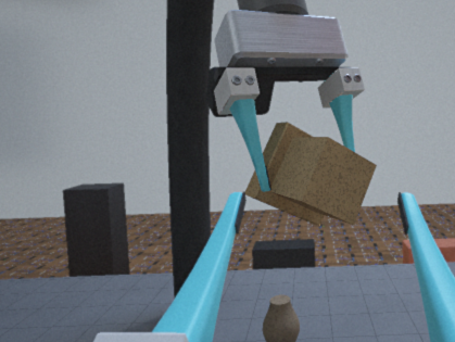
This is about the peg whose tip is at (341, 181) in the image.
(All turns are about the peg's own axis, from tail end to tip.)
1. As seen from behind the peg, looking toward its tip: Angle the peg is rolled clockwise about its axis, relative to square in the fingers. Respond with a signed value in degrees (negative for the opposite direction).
-31.6
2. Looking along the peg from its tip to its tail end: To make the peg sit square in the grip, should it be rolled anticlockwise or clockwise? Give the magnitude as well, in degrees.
31.6° anticlockwise
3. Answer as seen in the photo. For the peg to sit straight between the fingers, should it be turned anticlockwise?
yes
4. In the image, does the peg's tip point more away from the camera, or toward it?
toward
